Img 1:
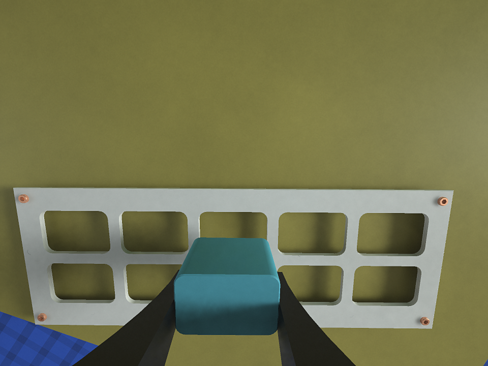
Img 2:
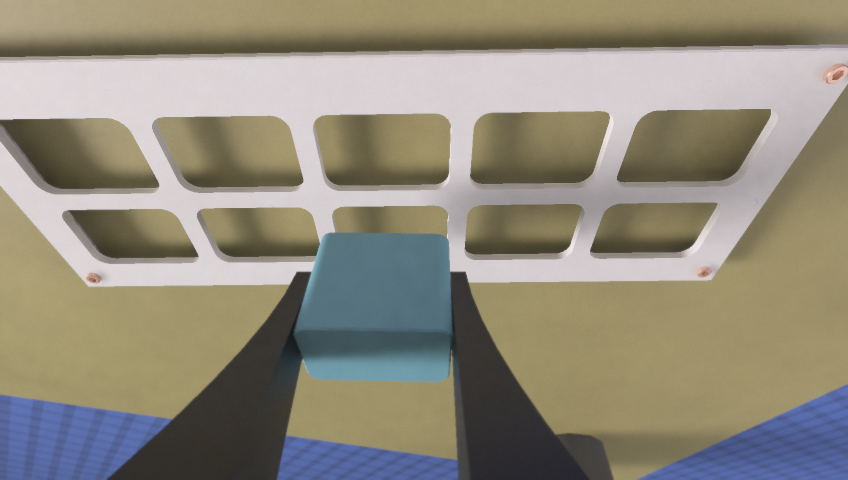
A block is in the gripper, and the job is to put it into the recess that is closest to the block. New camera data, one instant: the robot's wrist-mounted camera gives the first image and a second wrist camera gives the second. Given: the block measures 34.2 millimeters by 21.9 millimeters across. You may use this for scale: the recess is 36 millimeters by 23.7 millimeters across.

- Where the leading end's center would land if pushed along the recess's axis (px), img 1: (233, 244)
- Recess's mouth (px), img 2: (391, 235)
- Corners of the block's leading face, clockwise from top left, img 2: (321, 232), (447, 233), (445, 286), (333, 284)
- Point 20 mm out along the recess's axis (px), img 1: (230, 250)
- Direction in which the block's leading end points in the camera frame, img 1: [-0.01, -0.16, 0.99]
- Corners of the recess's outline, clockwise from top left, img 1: (198, 211), (267, 212), (266, 255), (199, 254)
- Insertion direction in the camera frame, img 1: [0.01, -0.16, 0.99]

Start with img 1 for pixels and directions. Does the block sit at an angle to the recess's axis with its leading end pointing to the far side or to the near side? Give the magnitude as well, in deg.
0.3 deg to the far side
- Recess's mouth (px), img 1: (233, 233)
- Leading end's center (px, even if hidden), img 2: (387, 260)

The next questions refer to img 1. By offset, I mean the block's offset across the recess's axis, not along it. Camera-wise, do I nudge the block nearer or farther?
nearer

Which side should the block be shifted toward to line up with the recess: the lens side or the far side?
the lens side
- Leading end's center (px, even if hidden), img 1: (230, 260)
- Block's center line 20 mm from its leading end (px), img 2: (380, 319)
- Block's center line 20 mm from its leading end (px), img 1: (228, 286)
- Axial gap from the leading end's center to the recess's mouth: 0.0172 m
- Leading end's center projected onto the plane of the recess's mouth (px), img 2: (390, 221)

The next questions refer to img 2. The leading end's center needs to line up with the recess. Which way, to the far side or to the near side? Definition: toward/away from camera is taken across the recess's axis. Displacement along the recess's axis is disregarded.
Far side

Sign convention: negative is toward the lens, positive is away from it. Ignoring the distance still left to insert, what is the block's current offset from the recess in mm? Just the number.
-5.8

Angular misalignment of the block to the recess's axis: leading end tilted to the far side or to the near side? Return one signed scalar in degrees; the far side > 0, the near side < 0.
-0.3
